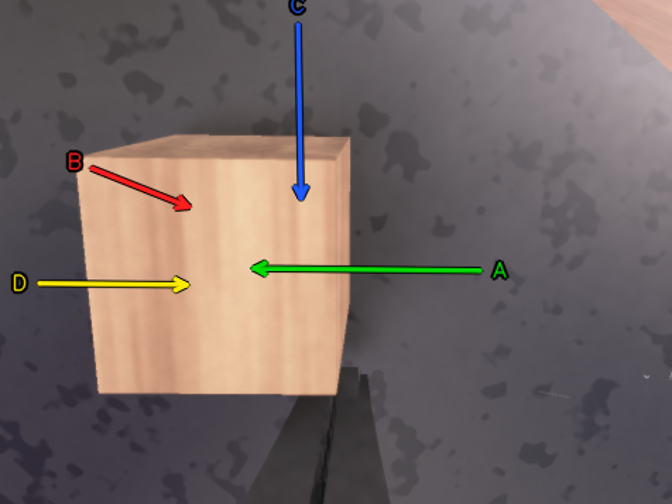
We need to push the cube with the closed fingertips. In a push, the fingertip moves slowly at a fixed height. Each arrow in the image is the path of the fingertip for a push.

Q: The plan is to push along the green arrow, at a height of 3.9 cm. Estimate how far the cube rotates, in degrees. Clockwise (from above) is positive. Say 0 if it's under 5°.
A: 0
